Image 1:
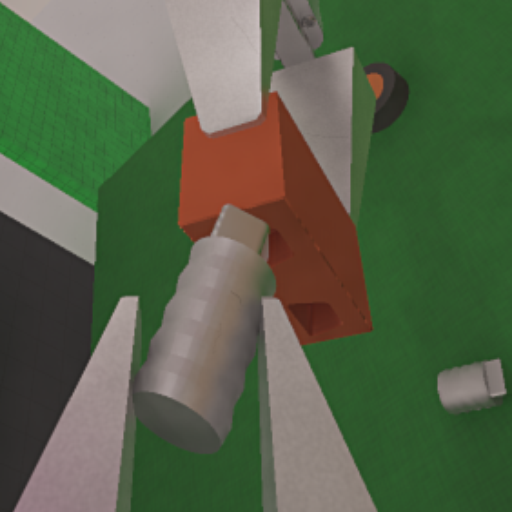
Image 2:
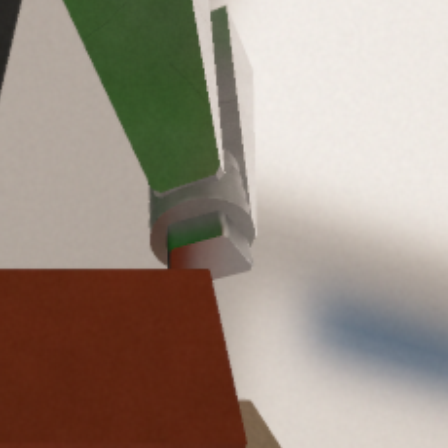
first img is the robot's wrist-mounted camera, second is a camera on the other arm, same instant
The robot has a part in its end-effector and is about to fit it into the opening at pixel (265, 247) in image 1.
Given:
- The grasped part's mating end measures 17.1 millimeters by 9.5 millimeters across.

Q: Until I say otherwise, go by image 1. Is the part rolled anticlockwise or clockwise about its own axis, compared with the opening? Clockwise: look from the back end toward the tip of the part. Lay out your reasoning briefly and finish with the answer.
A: Across its tip, its midline runs from (225, 226) to (268, 240)
Matched to the opening, that would run from (227, 232) to (267, 234)
So it's rolled about 23° clockwise
Answer: clockwise
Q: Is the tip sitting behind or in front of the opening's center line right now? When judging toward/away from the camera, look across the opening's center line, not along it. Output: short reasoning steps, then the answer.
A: Image 1: tip at (247, 233), opening at (265, 247)
Image 2: tip at (205, 261), opening at (121, 301)
Let g be the gap along the axis, d the offset away from image 1's camera, and s the offset to the right in image 1
s ≈ -3.7 mm
In image 1 it looks -2.6 mm out along the axis: 0.85 g + 0.53 d + 0.01 s = -2.6
In image 2 it looks 16.9 mm across the axis (right is positive): -0.97 d - 0.25 s = 16.9
Solving: g = 7.3 mm, d = -16.5 mm
Answer: in front
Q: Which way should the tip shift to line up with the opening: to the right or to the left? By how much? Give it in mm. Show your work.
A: Tip at (247, 233), opening at (265, 247)
Gap along the axis ≈ 7.1 mm
Pushed straight in, it lands at (246, 202)
Its miss has a component of 17.2 px to the left
Scale that way ≈ 4.65 px/mm
Offset = 17.2 / 4.65 = 3.7 mm
Answer: 3.7 mm right
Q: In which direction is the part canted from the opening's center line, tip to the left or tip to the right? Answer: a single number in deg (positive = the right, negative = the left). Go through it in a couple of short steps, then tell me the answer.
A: Tip at (247, 233)
30 mm back along its center line: (189, 384)
If it were straight, that would be at (251, 395)
The difference has a component of 62.0 px to the left
At about 5.99 px/mm, that's 62.0 / 5.99 = 10.4 mm
Its back end leans asin(10.4 / 30) = 20° that way, so its tip points to the right
Answer: +20
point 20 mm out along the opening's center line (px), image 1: (269, 338)
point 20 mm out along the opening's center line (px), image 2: (113, 217)
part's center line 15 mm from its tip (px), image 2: (199, 219)
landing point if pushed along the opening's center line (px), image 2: (211, 293)
